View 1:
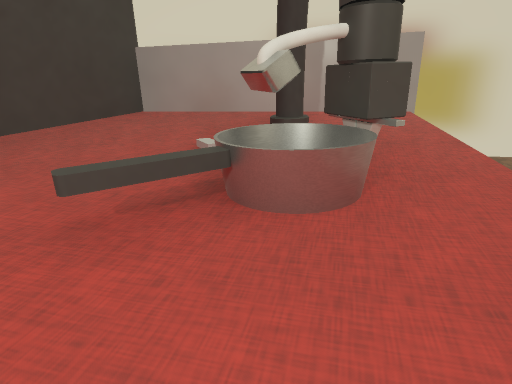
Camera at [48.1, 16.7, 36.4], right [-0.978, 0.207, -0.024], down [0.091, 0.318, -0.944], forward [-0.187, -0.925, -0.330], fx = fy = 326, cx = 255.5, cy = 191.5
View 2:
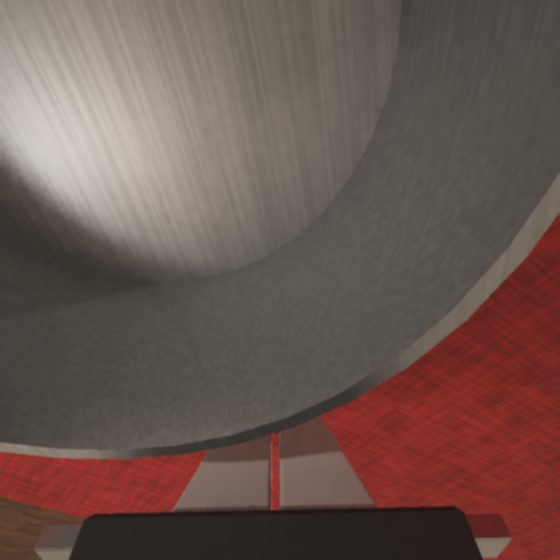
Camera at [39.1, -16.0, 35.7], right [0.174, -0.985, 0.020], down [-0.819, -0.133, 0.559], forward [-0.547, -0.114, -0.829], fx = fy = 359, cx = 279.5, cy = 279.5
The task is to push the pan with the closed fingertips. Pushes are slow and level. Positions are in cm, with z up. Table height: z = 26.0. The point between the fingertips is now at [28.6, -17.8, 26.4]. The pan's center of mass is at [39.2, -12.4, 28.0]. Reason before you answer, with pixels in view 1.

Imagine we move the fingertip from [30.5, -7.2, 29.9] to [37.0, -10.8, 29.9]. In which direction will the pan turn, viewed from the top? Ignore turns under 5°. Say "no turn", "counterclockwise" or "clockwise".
Center of mass: [286, 170]
Path: [403, 155] to [314, 152]
Looking along the push, its line passes 0.3 cm left of the center of mass.
That leaves almost no lever to turn it.
Answer: no turn
